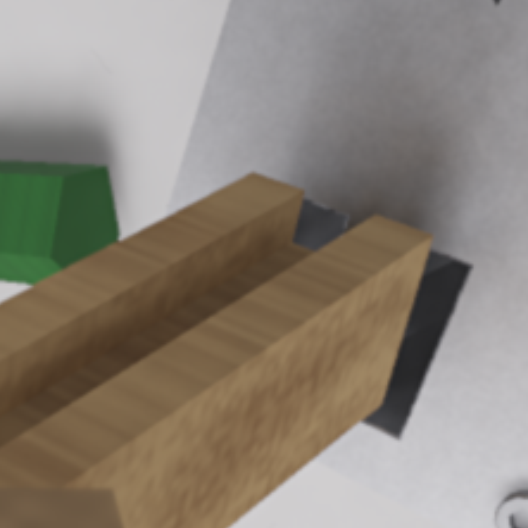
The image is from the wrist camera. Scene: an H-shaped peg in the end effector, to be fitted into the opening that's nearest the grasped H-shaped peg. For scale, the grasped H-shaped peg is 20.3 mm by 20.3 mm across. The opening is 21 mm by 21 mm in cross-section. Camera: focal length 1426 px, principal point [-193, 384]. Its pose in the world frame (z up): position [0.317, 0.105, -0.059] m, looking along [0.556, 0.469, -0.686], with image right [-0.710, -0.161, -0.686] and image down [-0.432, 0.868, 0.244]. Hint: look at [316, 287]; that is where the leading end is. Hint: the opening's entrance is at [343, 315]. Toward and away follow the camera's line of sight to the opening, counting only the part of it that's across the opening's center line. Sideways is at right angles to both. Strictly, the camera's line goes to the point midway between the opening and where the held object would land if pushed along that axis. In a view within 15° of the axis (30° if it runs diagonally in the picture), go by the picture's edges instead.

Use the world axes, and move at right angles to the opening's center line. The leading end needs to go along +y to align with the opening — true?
Yes
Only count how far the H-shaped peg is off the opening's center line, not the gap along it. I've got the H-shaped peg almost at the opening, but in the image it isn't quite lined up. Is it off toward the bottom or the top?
top
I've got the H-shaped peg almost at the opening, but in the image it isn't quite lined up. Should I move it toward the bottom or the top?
bottom
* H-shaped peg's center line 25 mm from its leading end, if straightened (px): [201, 339]
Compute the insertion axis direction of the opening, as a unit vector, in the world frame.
[0.00, 0.00, -1.00]
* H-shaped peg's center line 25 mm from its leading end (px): [194, 367]
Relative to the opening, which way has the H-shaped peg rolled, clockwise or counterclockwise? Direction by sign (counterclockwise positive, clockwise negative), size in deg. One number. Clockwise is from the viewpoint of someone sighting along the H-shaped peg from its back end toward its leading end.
+2.2
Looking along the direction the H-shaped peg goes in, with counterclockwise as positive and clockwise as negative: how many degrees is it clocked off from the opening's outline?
2.2°
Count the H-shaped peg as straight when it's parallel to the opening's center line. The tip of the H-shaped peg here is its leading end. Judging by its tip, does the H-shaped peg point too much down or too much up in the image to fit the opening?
up
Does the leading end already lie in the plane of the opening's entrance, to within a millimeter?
No
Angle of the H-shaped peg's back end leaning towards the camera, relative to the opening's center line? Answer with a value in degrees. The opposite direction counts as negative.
-5.1
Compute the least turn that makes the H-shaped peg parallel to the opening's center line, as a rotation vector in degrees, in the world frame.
[7, 0, 0]
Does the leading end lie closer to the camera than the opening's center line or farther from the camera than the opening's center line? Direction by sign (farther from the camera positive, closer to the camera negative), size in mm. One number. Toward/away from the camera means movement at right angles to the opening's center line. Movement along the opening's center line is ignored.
-2.3
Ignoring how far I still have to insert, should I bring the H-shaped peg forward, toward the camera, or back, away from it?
I should bring it back.
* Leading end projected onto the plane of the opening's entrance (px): [345, 275]
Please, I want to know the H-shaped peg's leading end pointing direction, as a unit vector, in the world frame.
[0.01, -0.12, -0.99]
